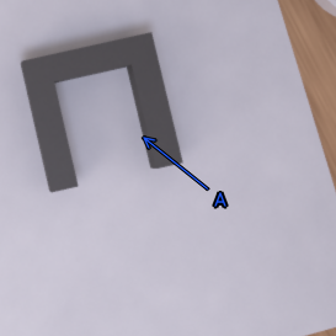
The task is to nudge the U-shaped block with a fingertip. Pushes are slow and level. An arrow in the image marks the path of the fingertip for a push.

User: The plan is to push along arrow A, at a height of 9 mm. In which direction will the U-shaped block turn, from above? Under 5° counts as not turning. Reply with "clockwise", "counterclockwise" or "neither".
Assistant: neither
